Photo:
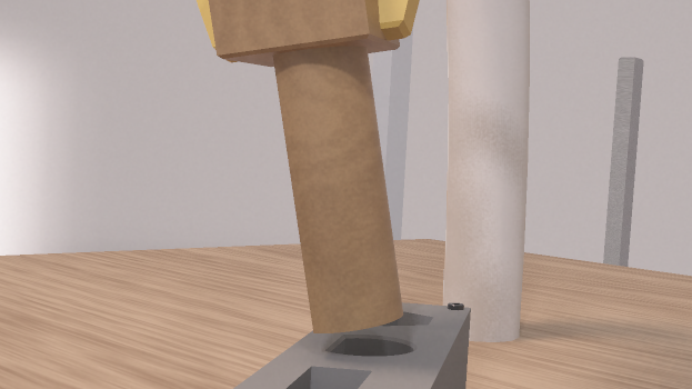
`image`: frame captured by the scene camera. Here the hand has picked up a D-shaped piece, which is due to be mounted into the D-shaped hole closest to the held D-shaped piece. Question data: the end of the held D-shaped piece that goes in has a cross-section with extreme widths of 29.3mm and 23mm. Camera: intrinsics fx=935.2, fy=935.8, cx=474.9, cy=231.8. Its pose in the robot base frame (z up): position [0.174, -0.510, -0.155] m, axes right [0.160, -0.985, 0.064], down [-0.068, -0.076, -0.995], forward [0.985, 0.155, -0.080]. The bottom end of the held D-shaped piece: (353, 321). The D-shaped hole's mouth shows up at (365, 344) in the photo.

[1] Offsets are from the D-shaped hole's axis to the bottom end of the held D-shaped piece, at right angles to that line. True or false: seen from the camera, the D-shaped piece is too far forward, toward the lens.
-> True
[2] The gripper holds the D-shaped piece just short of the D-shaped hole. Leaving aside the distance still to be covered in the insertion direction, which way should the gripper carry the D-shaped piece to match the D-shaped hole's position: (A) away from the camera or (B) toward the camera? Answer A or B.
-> A
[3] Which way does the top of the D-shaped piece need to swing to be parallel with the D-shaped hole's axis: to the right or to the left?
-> Right
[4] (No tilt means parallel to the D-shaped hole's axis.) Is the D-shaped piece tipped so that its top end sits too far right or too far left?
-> left
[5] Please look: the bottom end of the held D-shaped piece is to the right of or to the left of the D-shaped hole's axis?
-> Left
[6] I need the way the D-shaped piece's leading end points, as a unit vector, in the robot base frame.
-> [0.06, -0.18, -0.98]
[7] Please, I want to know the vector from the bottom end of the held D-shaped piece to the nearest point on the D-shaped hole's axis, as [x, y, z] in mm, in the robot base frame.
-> [11.7, -0.8, 0.0]
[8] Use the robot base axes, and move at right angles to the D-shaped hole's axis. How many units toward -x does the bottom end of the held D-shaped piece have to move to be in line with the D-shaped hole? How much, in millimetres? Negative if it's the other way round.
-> -11.7
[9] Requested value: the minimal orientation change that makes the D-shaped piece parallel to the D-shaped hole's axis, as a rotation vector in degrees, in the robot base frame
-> [10, 3, 0]
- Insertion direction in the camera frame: [-0.06, 0.99, 0.08]
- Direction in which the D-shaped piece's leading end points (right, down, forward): [0.13, 0.99, 0.11]
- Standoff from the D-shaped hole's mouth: 9.1 mm
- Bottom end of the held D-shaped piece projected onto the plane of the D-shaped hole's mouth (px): (351, 352)
